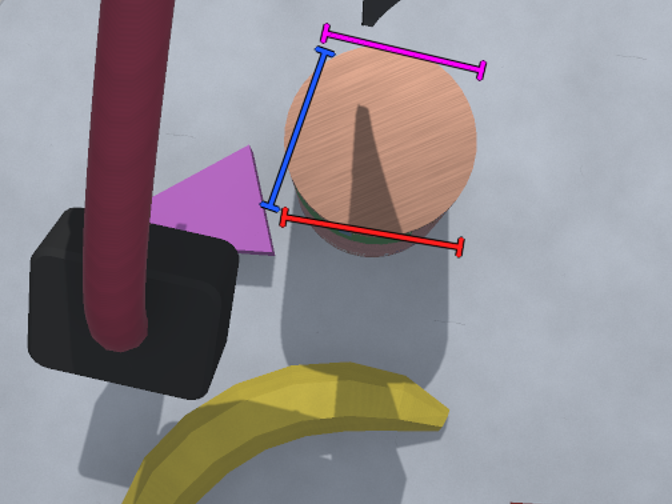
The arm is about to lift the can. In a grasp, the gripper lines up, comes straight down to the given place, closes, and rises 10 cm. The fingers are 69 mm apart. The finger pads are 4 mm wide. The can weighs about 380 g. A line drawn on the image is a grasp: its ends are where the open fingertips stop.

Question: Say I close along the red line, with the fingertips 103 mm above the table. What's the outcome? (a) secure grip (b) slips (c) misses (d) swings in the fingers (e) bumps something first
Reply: b
